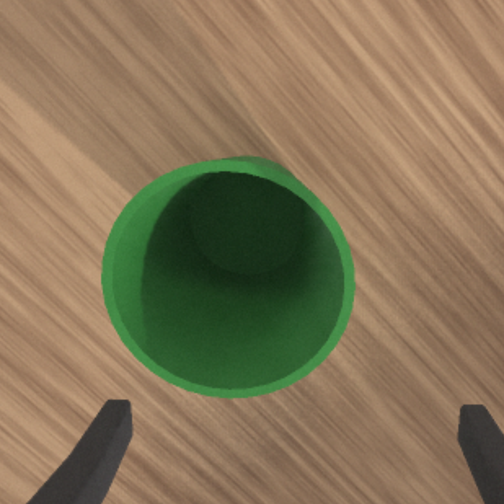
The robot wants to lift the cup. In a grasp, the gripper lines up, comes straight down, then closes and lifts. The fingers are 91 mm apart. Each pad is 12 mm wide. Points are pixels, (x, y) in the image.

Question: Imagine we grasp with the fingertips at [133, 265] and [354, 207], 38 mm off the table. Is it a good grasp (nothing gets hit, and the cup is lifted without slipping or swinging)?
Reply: Yes.
